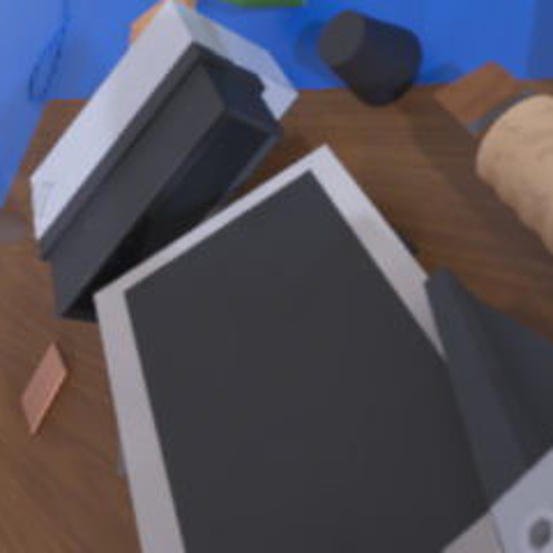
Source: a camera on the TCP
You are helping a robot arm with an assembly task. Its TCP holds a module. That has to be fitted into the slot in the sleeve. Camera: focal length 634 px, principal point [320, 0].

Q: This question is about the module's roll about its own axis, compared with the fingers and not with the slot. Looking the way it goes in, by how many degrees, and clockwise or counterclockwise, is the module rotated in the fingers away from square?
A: It's rotated 17° clockwise away from square.
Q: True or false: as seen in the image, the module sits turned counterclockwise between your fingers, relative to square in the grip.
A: False
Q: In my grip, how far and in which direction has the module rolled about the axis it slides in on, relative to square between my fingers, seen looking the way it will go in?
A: 17° clockwise
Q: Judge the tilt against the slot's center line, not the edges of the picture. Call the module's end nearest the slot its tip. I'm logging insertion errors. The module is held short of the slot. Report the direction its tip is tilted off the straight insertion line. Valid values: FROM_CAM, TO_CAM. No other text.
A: FROM_CAM
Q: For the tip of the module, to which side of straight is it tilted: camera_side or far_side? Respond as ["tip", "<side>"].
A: ["tip", "far_side"]
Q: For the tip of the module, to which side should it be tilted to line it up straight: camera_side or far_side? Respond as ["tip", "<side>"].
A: ["tip", "camera_side"]
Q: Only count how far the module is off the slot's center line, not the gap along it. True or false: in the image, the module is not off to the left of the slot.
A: True
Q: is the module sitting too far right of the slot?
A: yes
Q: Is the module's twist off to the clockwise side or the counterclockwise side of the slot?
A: clockwise
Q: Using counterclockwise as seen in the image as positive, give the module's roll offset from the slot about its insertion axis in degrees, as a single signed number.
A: -28
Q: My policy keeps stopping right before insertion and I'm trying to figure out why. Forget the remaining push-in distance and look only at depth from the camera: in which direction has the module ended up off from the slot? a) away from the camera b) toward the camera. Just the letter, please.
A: b
